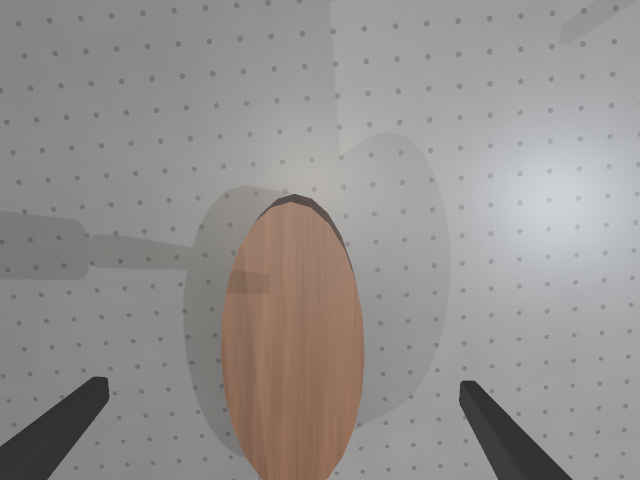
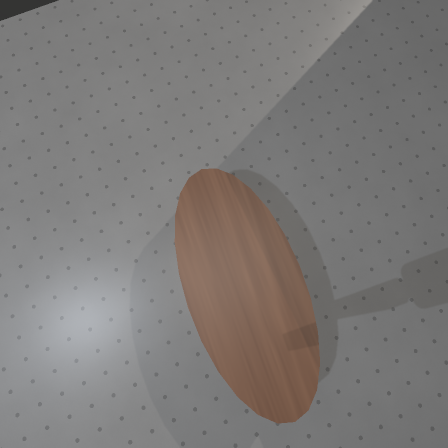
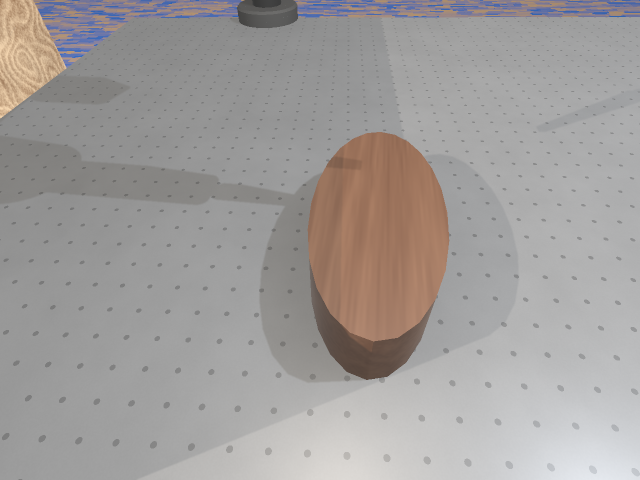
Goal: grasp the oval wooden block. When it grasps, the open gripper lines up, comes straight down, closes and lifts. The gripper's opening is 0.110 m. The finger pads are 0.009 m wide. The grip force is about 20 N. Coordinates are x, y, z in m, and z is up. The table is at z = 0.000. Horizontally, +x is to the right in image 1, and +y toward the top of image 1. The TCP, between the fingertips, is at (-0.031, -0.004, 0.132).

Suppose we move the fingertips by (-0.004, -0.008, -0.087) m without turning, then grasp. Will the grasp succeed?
No.
